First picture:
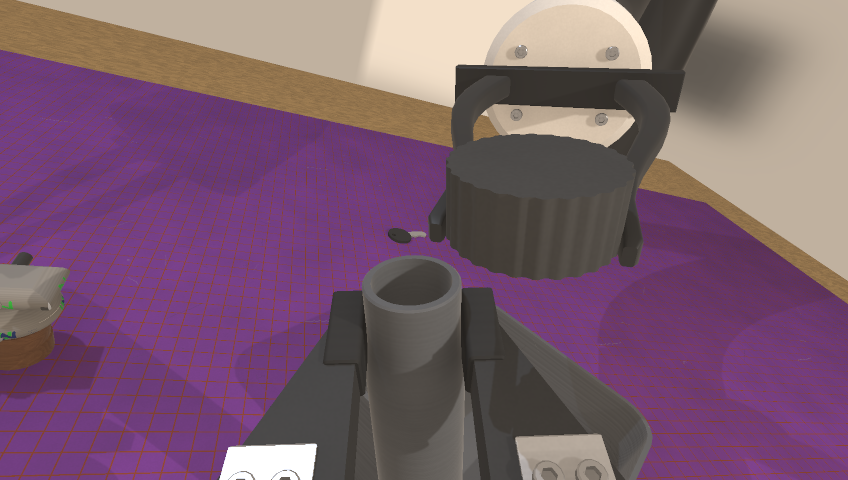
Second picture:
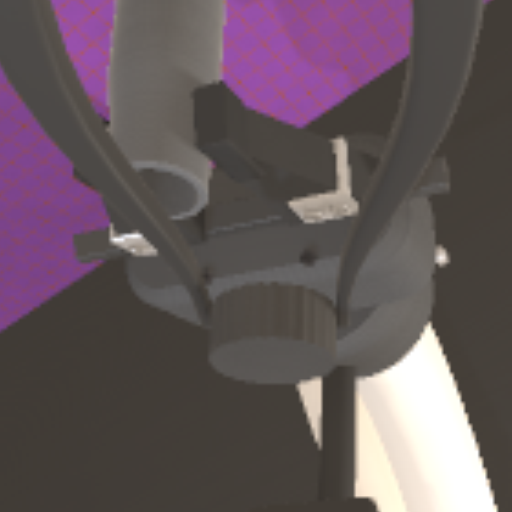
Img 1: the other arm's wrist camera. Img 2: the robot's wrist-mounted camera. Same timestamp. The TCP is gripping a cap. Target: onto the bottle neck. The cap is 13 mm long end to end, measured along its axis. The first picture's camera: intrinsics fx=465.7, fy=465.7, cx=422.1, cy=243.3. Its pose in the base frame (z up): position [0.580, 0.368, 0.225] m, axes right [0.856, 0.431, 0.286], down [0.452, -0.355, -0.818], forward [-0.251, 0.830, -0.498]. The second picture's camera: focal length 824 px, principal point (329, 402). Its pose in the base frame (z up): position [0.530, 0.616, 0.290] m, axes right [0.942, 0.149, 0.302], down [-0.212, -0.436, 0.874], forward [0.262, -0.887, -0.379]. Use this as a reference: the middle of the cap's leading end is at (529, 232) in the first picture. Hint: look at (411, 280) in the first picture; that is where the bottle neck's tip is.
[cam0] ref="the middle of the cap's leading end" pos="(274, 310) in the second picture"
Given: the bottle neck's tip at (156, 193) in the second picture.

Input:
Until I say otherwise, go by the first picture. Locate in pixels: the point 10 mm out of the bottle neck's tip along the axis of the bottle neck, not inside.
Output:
(410, 245)

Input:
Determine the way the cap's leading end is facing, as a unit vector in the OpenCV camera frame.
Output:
[0.03, 0.86, 0.50]

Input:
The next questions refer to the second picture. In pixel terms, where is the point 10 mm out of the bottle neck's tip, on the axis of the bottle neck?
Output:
(153, 230)

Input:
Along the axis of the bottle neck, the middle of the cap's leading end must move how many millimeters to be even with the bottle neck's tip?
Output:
24.3 mm

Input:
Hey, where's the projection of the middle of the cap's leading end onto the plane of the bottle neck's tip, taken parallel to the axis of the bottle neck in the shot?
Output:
(276, 223)

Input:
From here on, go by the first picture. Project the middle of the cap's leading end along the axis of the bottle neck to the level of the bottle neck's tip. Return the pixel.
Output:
(519, 335)

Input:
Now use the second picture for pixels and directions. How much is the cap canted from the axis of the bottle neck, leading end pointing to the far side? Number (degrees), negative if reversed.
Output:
0

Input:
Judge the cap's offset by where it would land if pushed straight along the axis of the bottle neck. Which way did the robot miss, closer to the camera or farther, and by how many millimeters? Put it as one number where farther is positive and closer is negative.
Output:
+8.8 mm

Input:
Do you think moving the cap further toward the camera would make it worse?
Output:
No

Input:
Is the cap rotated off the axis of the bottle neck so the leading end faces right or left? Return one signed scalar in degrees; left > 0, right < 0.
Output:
0

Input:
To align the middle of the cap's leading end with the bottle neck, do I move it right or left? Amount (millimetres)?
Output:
left, 29.4 mm

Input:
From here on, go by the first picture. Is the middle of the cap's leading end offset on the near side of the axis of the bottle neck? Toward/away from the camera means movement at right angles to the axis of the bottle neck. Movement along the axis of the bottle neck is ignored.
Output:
yes

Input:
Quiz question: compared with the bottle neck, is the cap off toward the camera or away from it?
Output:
Toward it
